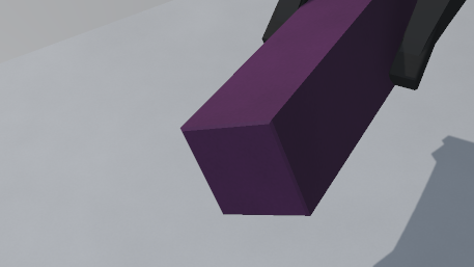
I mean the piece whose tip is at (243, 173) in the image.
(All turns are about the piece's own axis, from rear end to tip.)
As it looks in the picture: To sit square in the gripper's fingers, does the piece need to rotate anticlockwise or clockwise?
Clockwise
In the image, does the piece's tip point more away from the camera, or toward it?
Toward
